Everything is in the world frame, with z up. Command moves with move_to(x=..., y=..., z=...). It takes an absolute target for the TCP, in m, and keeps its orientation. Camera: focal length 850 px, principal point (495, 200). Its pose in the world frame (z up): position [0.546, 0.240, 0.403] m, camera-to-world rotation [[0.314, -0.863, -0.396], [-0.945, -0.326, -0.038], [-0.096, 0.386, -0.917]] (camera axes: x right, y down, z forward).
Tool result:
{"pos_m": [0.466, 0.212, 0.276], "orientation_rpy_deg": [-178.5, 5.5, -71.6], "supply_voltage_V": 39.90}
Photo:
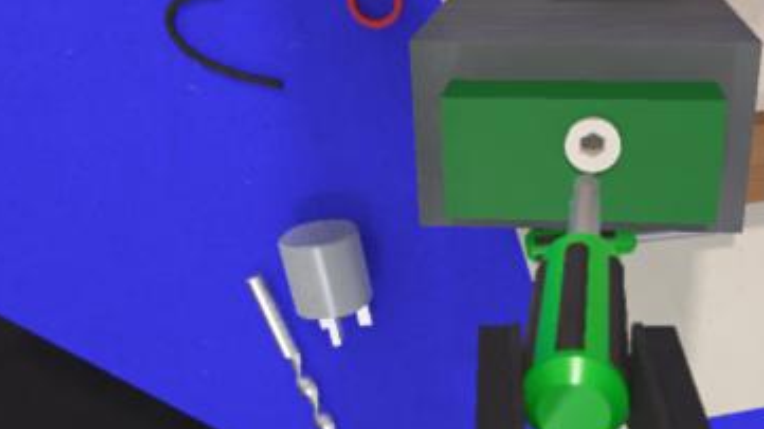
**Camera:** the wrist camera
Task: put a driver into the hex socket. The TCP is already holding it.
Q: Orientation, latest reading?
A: [-178.5, 5.5, -71.6]

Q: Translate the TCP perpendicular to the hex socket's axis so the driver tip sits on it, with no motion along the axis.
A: move_to(x=0.464, y=0.209, z=0.276)

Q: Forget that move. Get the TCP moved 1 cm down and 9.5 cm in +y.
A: move_to(x=0.466, y=0.307, z=0.266)
